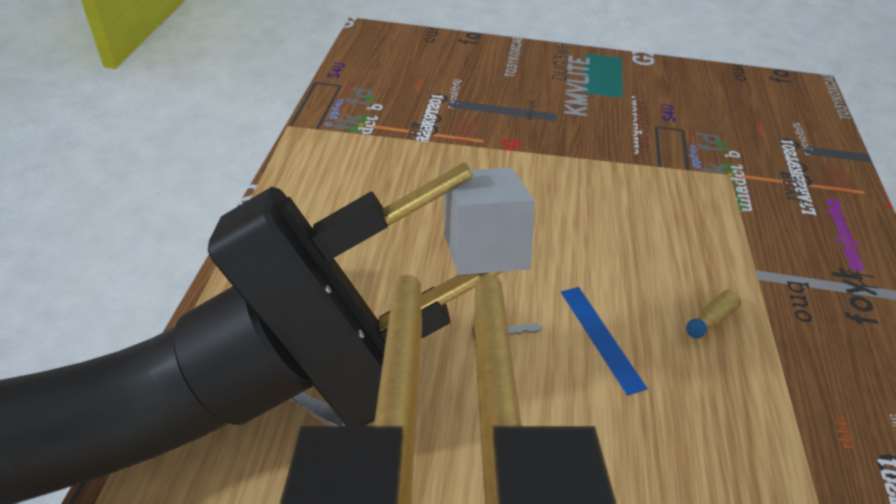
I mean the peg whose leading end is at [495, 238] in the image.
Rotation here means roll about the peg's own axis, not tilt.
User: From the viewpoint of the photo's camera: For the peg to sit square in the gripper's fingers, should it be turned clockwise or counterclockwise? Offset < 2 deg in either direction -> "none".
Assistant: Counterclockwise

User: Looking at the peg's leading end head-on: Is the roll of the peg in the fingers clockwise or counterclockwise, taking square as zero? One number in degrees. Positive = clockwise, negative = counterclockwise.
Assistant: 29
